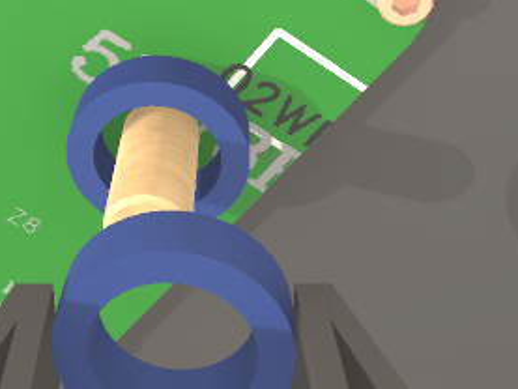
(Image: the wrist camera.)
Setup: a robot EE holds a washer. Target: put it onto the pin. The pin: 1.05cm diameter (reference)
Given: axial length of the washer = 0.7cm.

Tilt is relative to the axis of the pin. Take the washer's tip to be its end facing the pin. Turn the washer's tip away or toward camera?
toward

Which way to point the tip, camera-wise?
Toward the camera.

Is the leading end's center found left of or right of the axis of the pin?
right

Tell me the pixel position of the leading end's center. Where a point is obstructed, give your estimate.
(176,306)

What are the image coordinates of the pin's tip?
(146,234)

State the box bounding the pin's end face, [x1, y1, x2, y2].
[107, 203, 185, 263]

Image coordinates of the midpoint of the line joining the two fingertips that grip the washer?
(173,334)

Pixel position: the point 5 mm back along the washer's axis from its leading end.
(173,341)

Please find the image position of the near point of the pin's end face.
(149,203)

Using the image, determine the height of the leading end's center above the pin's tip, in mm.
10

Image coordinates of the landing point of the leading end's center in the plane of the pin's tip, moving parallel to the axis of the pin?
(183,238)

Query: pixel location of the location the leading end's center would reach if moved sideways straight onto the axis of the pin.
(136,300)
